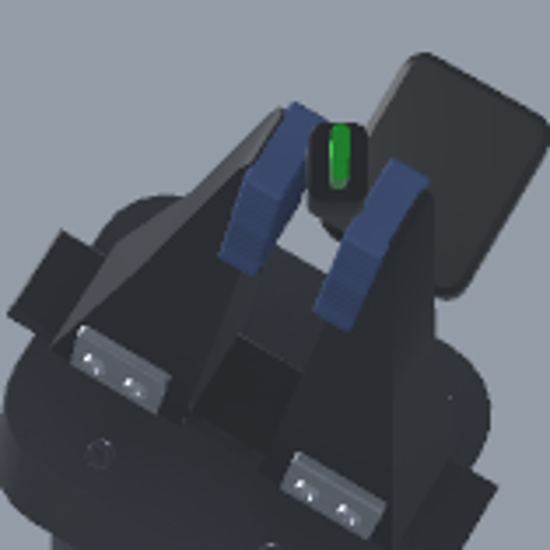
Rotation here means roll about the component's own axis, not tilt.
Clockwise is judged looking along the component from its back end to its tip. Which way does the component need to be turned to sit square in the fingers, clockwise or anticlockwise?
Anticlockwise
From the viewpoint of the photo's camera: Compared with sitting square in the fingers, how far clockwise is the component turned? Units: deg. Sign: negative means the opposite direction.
-30
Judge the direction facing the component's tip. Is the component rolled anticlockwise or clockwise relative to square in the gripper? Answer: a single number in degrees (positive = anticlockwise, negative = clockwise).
30
